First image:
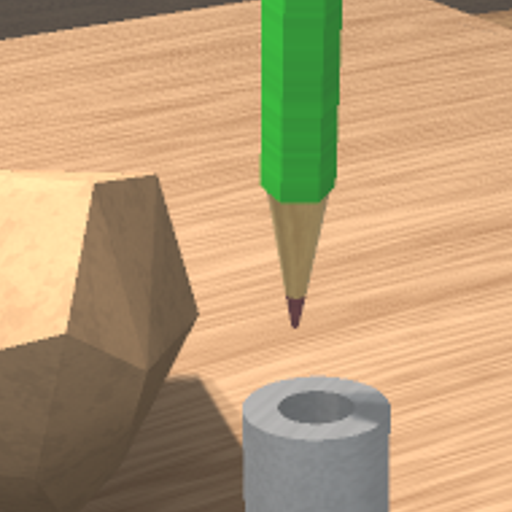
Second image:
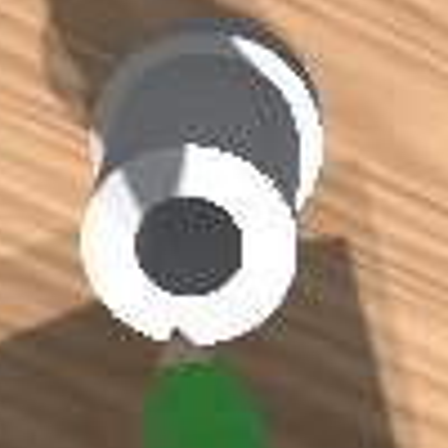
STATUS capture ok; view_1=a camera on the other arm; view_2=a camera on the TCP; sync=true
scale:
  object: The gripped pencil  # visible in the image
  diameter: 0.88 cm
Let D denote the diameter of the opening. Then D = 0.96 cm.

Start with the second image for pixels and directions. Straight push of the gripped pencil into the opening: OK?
No. Swing the gripped pencil's rear end 7 degrees left and 9 degrees away from the camera, pivoting on its leading end. Move the gripped pencil 3.5 mm towards the camera. Then slide it straight in.
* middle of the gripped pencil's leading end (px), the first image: (295, 326)
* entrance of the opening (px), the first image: (316, 407)
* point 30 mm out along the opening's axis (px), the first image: (314, 175)
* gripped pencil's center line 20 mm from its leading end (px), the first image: (298, 184)
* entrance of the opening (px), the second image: (189, 247)
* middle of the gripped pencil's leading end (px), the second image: (175, 332)
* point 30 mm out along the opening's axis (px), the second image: (163, 406)
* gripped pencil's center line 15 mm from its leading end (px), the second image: (190, 391)
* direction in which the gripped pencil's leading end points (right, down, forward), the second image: [-0.17, -0.31, 0.94]
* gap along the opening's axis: 9.9 mm
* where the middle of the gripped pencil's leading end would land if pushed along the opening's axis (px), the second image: (183, 283)
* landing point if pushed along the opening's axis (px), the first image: (296, 399)
